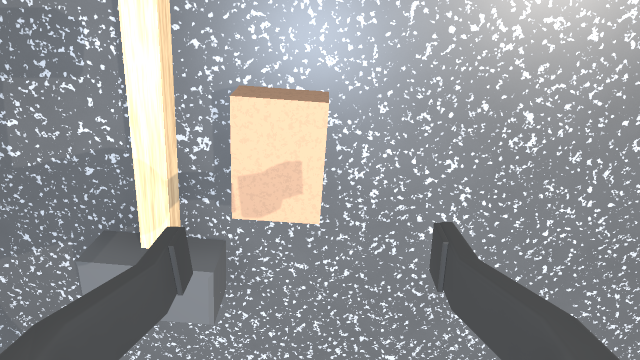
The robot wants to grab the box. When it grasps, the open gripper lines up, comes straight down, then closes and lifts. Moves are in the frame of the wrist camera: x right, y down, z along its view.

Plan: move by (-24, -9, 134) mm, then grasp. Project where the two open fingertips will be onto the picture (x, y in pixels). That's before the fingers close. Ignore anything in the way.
(215, 206) and (347, 204)

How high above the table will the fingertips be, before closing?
14 mm

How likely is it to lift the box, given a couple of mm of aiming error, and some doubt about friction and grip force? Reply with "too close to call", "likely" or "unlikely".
likely

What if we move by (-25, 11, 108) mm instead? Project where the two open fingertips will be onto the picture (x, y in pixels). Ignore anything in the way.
(203, 240) and (348, 237)

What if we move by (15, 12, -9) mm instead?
(221, 288) and (478, 284)

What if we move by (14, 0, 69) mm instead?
(252, 229) and (422, 226)

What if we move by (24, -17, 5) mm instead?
(252, 206) and (487, 202)

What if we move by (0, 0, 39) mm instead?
(214, 236) and (409, 233)

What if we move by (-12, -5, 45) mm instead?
(192, 226) and (382, 223)

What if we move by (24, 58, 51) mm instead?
(266, 345) and (451, 343)

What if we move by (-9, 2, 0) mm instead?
(167, 256) and (409, 252)
